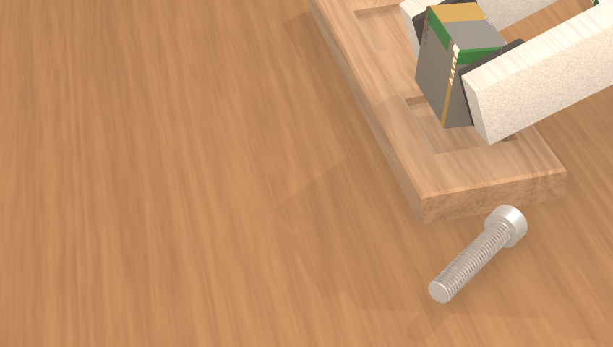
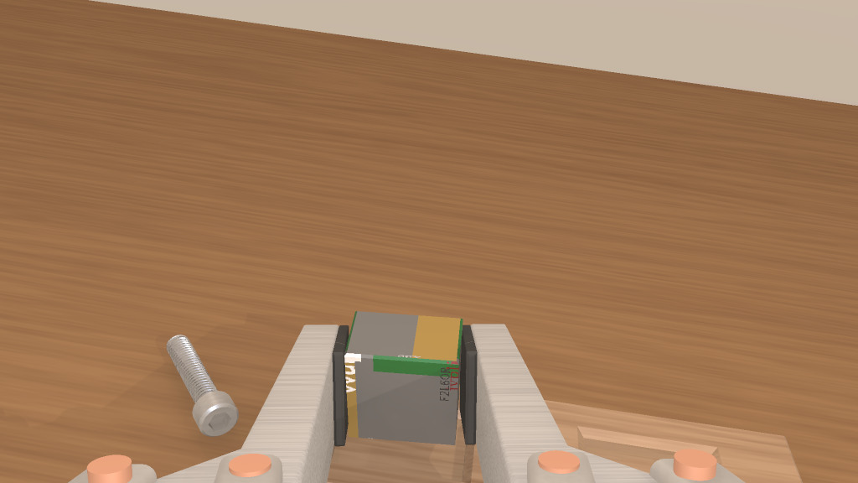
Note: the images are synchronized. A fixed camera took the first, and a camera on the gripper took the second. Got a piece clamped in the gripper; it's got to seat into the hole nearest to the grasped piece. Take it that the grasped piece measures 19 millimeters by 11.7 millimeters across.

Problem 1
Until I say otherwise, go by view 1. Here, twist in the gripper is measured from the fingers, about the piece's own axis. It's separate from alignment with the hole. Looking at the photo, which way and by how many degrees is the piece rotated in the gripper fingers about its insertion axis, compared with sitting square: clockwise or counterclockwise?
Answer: clockwise, 7°

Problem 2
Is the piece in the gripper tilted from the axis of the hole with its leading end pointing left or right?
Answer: left

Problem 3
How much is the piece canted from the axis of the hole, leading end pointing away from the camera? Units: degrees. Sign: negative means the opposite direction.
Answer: 1

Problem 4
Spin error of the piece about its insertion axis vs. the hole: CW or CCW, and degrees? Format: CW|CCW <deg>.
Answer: CCW 2

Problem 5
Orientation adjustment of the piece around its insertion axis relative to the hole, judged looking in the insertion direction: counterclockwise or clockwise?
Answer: clockwise
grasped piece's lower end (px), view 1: (452, 102)
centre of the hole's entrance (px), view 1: (455, 114)
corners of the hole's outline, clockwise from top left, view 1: (404, 93), (471, 82), (509, 136), (437, 149)
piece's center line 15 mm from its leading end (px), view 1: (463, 45)
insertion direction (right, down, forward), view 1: [0.05, 0.80, 0.59]
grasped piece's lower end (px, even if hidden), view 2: (405, 418)
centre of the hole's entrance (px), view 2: (402, 434)
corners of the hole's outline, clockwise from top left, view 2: (347, 396), (469, 414), (463, 476), (328, 455)
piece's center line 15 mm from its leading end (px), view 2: (405, 357)
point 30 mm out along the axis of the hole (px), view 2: (417, 297)
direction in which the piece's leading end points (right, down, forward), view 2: [-0.01, 0.82, 0.57]
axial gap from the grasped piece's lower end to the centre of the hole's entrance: 3 mm
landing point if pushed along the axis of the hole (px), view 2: (403, 432)
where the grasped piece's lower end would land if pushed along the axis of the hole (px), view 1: (452, 114)
